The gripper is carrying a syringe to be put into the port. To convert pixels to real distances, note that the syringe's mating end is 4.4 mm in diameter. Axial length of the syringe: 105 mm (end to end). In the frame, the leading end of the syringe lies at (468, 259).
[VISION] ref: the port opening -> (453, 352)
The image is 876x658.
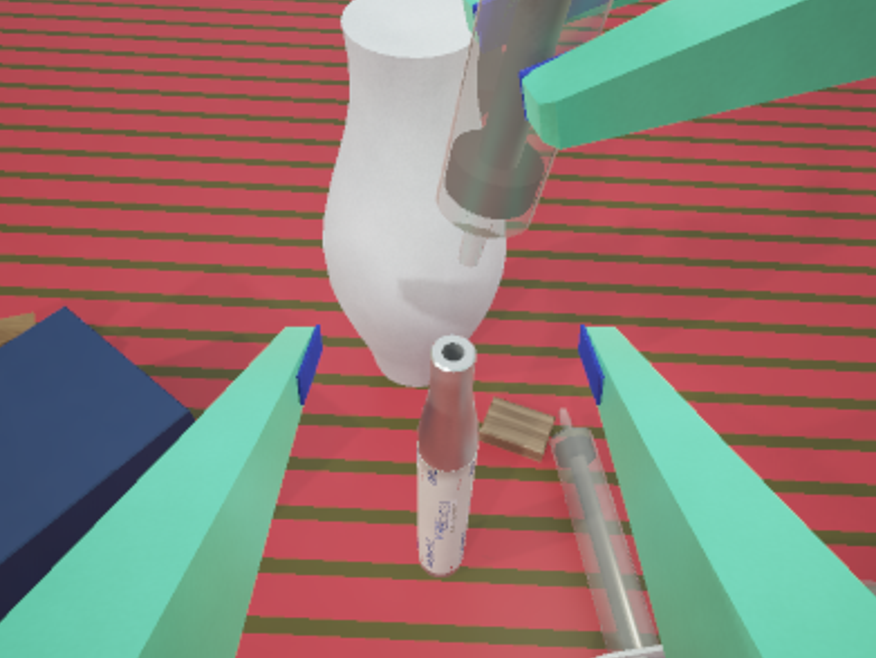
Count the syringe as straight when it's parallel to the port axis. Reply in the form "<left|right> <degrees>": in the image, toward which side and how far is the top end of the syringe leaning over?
right 9

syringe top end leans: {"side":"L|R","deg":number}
{"side":"R","deg":9}

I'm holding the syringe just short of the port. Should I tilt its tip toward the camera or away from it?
Away from the camera.

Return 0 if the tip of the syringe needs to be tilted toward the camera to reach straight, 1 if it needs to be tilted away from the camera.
1

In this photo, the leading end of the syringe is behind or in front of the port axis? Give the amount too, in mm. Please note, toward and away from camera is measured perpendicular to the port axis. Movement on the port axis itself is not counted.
behind, 0.7 mm

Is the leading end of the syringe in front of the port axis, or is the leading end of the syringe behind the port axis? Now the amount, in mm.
behind, 0.7 mm

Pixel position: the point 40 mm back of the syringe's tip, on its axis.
(535, 32)

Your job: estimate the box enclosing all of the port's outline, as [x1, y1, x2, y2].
[441, 342, 464, 361]

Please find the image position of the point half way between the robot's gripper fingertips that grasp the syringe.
(498, 62)

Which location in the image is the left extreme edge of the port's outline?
(441, 351)

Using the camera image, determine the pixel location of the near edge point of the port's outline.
(452, 361)

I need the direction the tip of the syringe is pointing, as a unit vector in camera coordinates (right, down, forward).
[-0.20, 0.62, 0.76]

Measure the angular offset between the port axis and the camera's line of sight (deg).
37°

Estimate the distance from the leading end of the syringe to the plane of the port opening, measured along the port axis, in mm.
26.0 mm

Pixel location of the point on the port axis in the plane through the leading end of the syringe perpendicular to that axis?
(458, 262)

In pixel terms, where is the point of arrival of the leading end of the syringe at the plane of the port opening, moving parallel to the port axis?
(461, 349)

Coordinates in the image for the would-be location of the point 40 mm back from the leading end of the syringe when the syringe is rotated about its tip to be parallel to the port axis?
(485, 33)

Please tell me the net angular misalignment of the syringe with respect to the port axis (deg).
10°
